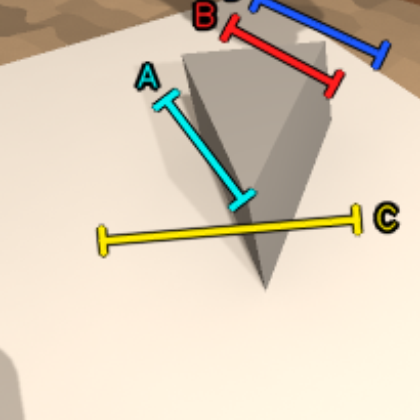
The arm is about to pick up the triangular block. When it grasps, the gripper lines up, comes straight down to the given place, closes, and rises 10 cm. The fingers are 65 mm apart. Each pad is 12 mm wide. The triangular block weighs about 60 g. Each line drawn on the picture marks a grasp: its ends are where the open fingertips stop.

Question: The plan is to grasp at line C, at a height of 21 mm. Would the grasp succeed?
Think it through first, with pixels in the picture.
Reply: Open fingertips: [102, 241] and [356, 219]
Way in: clear.
The fingers overlap it by 14 mm from their tips.
Width at the pads: 3 mm
Once gripped, the pads press on it about 20° from head-on.
Weight: about 60 g
Center of mass: [259, 130], 46 mm horizontally from the middle of where it's gripped
The pads can hold that.
Answer: Yes.
